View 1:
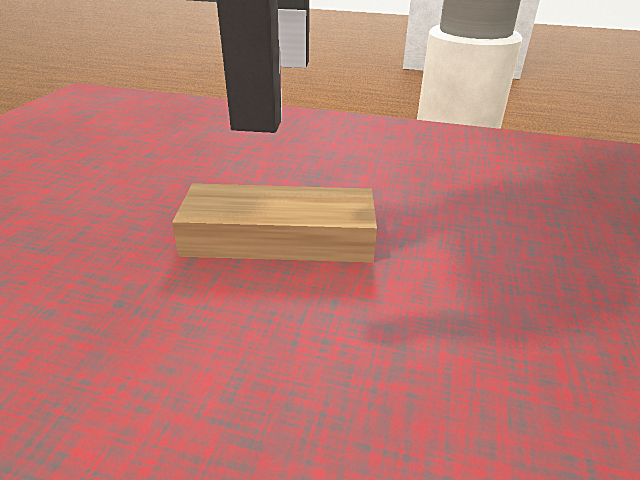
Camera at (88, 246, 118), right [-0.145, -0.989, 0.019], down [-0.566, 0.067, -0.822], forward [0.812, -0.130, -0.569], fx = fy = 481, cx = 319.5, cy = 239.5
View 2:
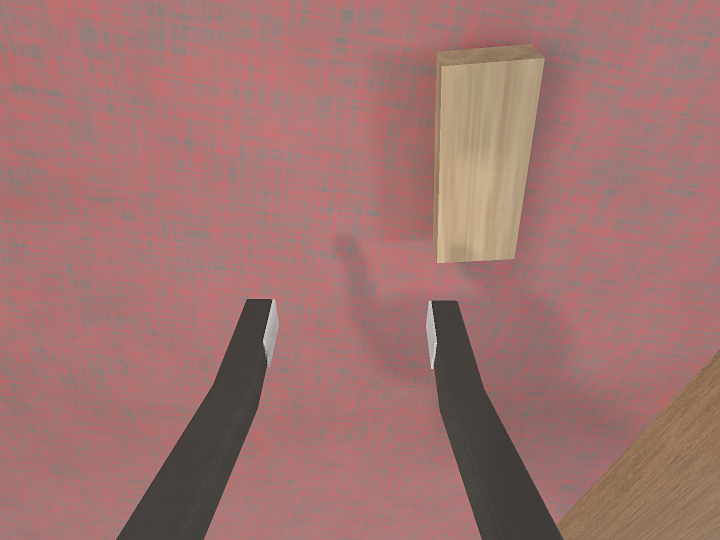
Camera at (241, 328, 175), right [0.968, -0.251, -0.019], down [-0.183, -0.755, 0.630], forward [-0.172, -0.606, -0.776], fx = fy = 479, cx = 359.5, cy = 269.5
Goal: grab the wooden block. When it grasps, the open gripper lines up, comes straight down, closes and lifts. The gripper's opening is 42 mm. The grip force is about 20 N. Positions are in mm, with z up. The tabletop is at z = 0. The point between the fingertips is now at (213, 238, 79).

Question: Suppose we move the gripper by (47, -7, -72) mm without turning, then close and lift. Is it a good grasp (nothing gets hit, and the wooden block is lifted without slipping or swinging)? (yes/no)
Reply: yes

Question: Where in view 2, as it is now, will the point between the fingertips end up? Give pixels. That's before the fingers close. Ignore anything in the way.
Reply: (480, 174)

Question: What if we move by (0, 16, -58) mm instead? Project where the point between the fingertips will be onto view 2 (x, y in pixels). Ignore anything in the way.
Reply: (345, 165)

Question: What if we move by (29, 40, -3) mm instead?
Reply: (430, 157)

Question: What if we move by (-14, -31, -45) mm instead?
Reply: (341, 295)
